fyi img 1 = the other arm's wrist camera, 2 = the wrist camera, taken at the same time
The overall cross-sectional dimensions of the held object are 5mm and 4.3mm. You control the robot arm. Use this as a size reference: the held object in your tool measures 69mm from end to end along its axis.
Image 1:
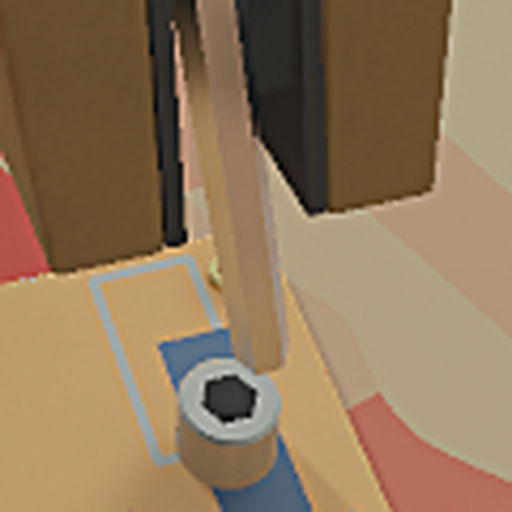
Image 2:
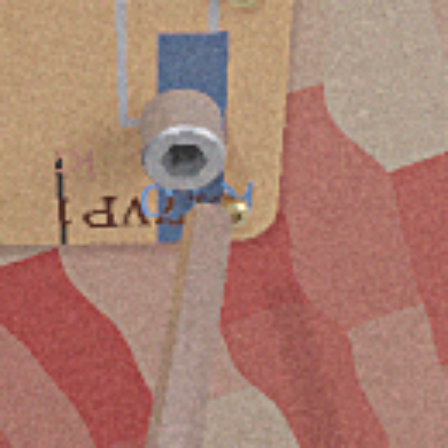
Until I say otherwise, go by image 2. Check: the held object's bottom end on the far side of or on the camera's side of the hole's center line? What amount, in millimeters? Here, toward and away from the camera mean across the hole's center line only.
1.2 mm to the far side
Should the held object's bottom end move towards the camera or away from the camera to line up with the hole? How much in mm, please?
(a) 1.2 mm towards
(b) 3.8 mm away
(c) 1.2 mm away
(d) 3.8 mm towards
a
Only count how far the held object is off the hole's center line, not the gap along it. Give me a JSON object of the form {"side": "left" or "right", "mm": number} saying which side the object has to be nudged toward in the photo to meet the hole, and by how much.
{"side": "left", "mm": 2.2}
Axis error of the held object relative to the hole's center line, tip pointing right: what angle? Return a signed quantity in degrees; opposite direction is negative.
10.7
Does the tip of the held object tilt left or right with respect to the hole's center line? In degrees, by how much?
10.7° right
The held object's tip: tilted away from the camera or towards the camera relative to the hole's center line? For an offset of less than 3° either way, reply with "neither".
towards
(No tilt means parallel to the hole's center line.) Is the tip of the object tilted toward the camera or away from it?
toward
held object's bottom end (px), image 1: (262, 351)
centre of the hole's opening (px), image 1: (229, 398)
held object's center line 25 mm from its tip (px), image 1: (240, 212)
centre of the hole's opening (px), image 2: (183, 161)
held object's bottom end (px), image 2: (209, 215)
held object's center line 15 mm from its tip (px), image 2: (191, 334)
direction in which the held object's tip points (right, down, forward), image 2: [0.15, -0.61, 0.77]
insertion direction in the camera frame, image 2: [-0.02, -0.49, 0.87]
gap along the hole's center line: 7.6 mm
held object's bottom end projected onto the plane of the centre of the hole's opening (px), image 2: (205, 168)
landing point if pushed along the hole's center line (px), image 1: (258, 402)
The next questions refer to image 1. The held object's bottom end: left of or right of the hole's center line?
right
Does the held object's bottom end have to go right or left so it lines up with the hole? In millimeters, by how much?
2.5 mm left
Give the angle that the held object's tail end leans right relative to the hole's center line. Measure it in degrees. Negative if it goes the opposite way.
-5.8
